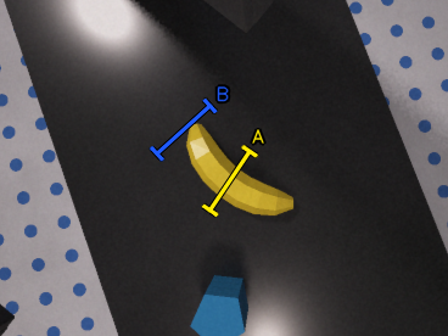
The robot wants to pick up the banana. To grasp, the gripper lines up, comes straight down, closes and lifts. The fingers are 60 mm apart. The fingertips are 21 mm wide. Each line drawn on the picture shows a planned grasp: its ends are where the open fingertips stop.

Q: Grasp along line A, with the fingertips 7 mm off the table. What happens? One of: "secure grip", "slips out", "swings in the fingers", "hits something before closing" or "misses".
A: secure grip
